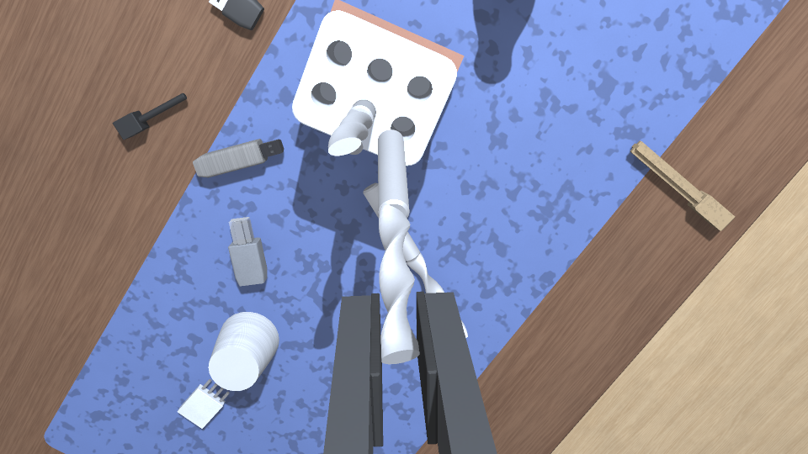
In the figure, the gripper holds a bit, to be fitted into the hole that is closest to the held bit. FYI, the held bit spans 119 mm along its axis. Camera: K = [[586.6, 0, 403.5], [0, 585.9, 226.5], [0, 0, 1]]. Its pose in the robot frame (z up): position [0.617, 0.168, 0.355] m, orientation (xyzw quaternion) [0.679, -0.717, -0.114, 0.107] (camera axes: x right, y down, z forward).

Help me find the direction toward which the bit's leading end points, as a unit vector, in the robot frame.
[0.35, 0.02, -0.94]
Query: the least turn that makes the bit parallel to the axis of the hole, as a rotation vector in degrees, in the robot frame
[-1, 20, 0]
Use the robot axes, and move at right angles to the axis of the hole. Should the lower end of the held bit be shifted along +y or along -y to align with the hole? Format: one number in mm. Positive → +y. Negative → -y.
-5
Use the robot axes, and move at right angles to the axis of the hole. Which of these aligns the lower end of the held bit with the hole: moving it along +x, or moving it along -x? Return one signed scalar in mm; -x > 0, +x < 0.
-1
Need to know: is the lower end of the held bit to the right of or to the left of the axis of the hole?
left
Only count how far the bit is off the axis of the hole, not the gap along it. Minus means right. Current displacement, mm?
5 mm
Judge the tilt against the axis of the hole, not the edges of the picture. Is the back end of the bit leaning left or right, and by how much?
Right, 2.4°
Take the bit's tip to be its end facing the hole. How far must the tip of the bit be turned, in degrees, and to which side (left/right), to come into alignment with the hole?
2.4 degrees, right
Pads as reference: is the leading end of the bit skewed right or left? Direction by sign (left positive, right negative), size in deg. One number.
-0.5
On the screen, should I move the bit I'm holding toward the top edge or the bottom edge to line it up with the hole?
top
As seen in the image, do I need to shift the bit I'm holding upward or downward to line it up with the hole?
upward
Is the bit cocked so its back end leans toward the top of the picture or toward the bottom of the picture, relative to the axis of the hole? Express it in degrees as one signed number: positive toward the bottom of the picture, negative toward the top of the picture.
20.1
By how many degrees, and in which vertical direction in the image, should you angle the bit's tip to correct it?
20.1° down
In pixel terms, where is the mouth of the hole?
(402, 128)
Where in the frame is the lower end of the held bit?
(390, 139)
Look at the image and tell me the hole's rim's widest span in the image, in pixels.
25 px
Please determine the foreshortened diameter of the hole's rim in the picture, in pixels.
25 px
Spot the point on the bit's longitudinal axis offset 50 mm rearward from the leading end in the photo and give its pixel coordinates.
(393, 208)
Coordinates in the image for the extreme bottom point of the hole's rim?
(402, 141)
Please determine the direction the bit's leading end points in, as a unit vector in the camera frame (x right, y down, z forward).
[-0.04, -0.62, 0.79]
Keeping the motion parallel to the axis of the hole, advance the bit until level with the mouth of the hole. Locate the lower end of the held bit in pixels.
(391, 132)
